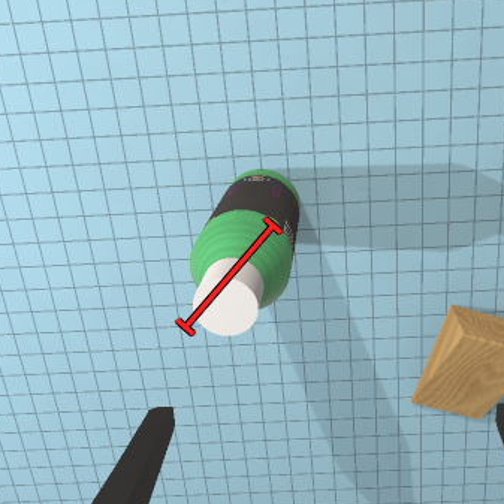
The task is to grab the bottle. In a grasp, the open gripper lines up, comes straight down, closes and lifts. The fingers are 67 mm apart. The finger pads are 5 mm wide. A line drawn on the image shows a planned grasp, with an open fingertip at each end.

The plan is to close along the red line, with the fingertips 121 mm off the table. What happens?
It's held firmly, and lifts cleanly.
